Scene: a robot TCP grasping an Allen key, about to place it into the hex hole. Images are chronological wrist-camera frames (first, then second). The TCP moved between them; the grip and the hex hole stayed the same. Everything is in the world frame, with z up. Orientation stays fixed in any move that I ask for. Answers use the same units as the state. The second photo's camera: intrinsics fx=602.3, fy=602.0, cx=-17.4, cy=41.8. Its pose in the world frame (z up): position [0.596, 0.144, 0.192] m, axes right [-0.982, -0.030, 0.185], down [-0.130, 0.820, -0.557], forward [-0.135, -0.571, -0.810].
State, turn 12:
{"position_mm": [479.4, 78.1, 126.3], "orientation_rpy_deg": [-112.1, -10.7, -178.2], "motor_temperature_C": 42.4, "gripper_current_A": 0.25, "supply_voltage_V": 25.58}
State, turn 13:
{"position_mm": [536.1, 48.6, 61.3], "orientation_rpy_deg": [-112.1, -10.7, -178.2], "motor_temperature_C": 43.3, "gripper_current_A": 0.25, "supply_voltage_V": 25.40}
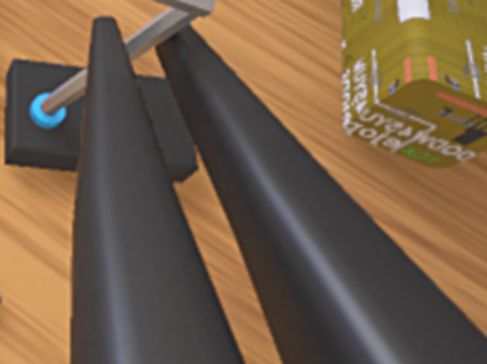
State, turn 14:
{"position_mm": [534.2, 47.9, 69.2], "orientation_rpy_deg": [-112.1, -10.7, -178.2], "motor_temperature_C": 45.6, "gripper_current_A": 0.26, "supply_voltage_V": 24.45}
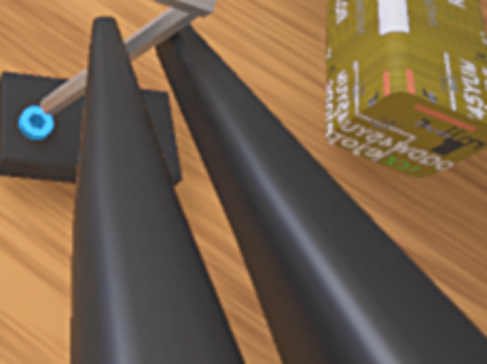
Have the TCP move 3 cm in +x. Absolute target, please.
[564.2, 47.9, 69.2]
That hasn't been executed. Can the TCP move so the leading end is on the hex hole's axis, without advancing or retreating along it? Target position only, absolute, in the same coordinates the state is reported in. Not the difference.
[535.0, 47.9, 69.2]
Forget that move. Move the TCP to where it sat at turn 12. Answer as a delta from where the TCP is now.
[-54.8, 30.2, 57.1]
